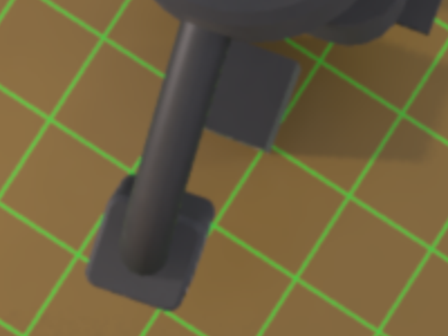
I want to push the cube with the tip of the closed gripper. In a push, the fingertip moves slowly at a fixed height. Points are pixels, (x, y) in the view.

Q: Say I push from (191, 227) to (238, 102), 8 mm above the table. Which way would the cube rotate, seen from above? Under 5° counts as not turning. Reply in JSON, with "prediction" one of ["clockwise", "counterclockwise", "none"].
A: {"prediction": "none"}

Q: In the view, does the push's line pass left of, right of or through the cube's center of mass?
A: Through it

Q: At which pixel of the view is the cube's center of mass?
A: (239, 92)
